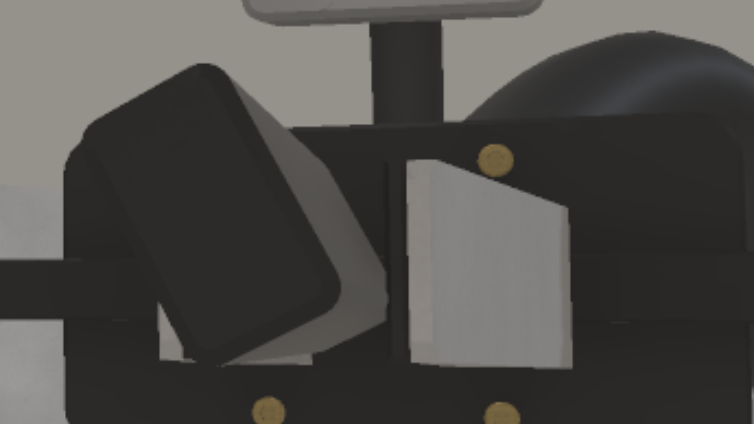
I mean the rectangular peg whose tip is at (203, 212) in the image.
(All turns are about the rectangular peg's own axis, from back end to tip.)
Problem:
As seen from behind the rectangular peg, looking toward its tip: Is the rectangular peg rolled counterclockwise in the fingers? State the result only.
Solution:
No
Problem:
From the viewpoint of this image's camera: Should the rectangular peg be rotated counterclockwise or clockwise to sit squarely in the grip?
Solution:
Clockwise
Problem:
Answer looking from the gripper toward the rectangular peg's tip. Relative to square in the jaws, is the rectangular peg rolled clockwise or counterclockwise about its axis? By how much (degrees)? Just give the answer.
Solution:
Clockwise, 27°
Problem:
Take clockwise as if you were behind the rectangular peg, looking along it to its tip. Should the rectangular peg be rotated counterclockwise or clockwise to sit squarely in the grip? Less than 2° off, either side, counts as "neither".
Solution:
Counterclockwise
